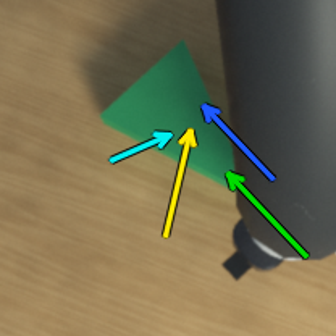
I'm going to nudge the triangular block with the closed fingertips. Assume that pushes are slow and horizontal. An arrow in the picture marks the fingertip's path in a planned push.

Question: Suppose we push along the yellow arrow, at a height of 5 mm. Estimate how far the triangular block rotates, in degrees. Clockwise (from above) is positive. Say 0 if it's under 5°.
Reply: -29
